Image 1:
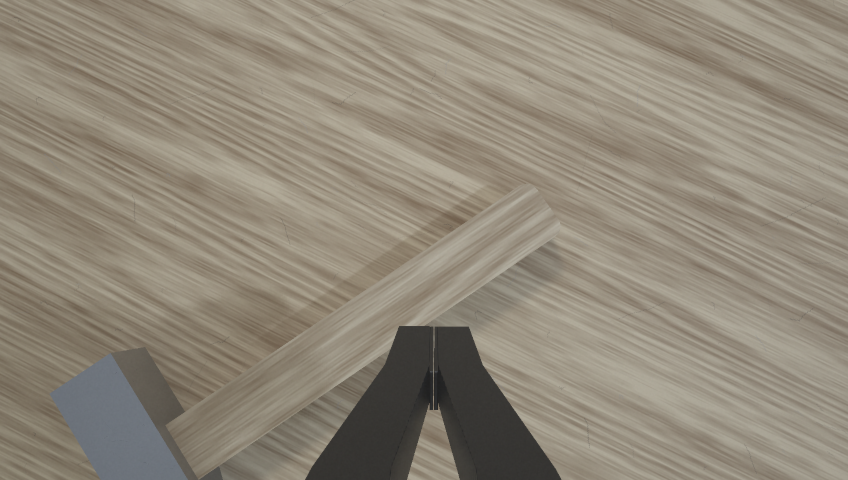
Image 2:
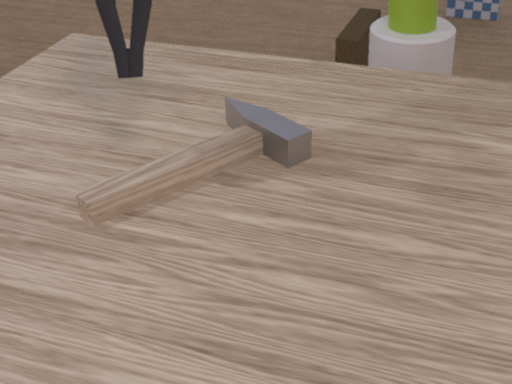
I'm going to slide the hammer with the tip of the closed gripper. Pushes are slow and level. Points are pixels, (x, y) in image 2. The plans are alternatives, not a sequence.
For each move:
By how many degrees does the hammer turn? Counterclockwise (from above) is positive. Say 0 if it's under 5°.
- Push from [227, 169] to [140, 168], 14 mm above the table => -18
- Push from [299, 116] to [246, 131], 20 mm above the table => 0
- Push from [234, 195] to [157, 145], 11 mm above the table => -40
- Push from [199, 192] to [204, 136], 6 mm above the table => -60
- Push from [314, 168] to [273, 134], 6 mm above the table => 31
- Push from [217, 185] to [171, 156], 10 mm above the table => -29
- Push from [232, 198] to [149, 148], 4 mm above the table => -46
